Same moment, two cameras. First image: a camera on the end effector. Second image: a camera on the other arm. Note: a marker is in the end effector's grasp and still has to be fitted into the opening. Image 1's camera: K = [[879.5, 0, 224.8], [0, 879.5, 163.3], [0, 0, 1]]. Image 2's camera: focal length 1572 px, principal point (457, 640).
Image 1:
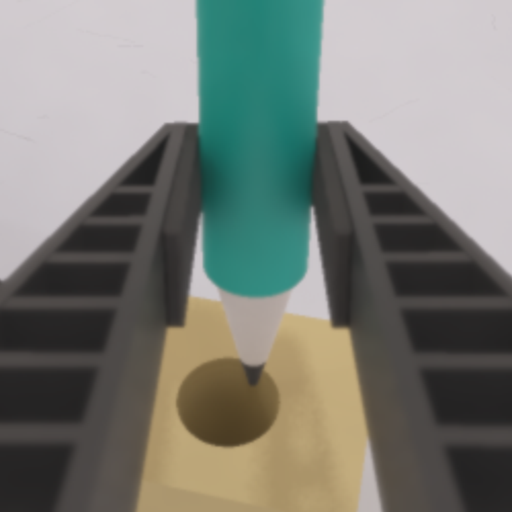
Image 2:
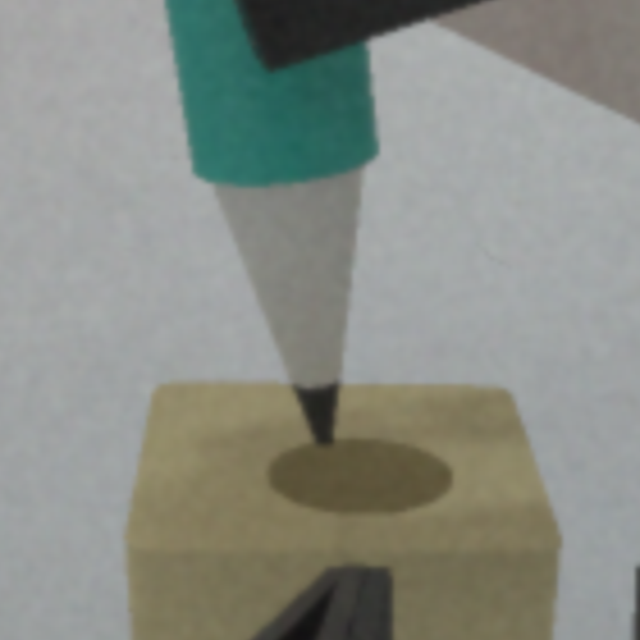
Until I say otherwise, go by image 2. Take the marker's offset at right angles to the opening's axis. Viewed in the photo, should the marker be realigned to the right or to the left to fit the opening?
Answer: Right
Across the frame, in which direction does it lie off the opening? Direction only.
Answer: left
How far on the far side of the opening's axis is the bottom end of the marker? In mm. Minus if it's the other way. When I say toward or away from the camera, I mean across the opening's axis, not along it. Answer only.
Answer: 4.0
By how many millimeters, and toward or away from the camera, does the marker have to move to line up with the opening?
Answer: 4.0 mm toward the camera.
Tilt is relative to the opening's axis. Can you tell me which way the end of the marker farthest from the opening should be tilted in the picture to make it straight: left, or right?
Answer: Right
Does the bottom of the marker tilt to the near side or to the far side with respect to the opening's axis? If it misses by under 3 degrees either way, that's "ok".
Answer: ok
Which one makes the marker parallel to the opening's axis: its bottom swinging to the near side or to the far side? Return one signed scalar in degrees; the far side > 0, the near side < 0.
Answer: -1.3
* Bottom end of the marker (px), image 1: (253, 382)
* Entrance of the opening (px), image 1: (228, 400)
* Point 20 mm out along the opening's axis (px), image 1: (226, 335)
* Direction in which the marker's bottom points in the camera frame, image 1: [0.01, 0.83, 0.56]
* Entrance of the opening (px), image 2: (360, 474)
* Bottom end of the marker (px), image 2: (324, 443)
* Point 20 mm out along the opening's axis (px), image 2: (364, 291)
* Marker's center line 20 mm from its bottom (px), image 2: (300, 262)
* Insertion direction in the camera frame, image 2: [-0.05, 0.87, 0.50]
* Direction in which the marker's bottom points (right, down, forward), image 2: [0.08, 0.85, 0.52]
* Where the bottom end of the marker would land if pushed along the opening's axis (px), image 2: (324, 459)
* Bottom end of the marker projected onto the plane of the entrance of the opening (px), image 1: (253, 388)
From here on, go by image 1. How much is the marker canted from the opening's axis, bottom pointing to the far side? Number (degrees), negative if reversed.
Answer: -7.5
